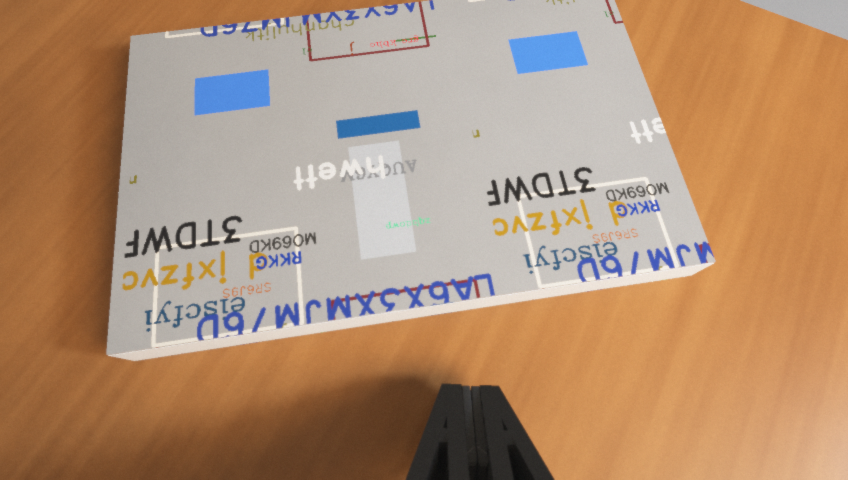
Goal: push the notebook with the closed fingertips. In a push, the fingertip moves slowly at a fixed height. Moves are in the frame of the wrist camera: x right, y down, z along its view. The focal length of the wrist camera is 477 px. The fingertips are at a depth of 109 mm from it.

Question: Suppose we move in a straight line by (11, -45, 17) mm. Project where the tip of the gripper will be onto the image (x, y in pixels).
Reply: (504, 214)

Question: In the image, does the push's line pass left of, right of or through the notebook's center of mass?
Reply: Right of it

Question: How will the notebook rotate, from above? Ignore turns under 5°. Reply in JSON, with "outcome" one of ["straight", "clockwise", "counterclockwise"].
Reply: {"outcome": "counterclockwise"}
